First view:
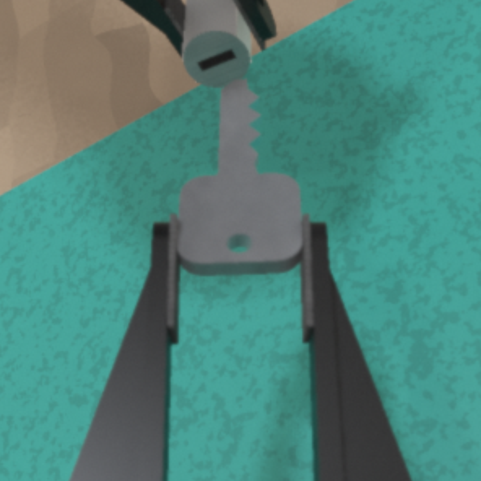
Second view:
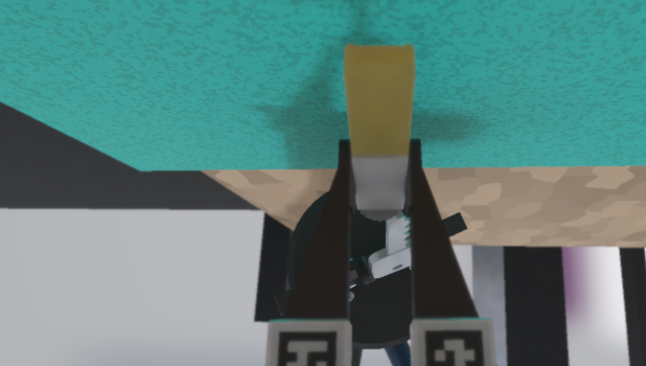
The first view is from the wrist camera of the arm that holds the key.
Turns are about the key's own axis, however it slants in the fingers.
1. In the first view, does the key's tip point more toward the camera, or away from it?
away
